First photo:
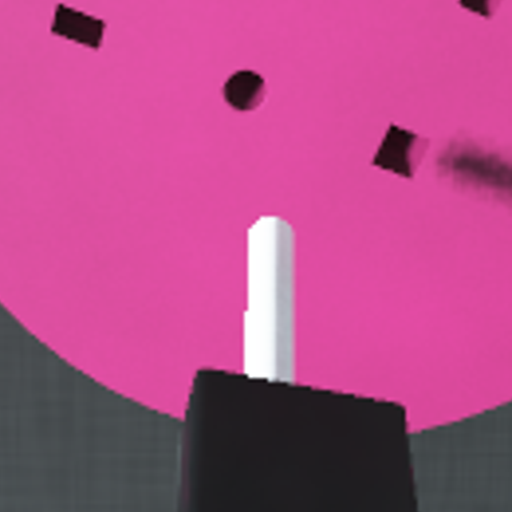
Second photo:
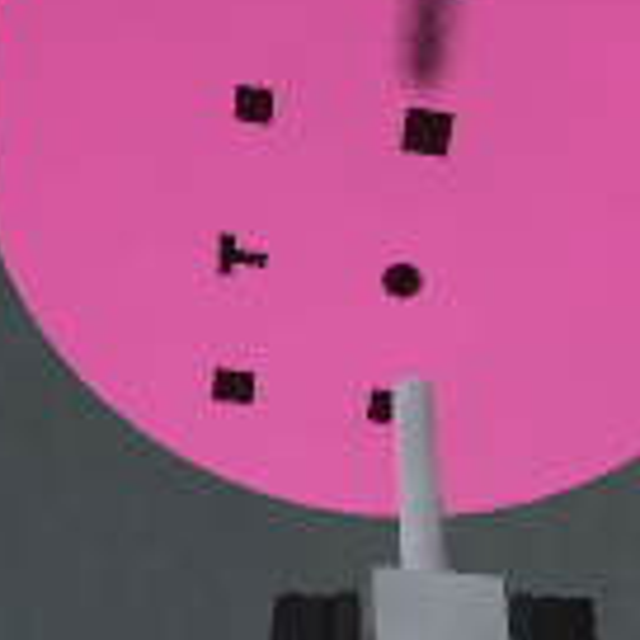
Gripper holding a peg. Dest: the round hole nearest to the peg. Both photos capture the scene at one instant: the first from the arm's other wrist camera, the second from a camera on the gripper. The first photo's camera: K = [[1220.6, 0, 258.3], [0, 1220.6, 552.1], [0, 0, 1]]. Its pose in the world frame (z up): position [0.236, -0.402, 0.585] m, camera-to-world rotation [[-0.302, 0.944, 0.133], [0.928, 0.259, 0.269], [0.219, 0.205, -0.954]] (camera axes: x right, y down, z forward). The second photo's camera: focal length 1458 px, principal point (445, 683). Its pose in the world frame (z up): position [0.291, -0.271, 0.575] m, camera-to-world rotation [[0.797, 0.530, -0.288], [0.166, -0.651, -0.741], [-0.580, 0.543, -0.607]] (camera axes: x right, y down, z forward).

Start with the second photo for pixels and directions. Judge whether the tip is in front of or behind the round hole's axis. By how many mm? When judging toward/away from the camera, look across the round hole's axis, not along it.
In front, 3.4 mm
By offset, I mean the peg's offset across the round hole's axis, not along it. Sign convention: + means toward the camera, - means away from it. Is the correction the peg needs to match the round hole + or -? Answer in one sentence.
The correction is -.
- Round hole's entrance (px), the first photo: (246, 92)
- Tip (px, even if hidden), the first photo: (271, 233)
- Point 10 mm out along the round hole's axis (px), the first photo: (245, 132)
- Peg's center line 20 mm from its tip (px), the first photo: (269, 356)
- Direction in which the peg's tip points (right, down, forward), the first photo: [0.02, -0.76, 0.65]
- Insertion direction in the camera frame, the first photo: [0.00, -0.72, 0.69]
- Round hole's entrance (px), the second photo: (402, 280)
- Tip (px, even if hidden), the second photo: (412, 389)
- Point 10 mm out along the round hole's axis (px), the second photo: (400, 325)
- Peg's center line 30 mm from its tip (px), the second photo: (424, 569)
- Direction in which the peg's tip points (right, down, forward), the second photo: [-0.06, -0.75, 0.66]
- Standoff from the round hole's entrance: 27.4 mm
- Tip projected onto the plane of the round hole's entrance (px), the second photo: (415, 258)
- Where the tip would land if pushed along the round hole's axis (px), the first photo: (270, 111)
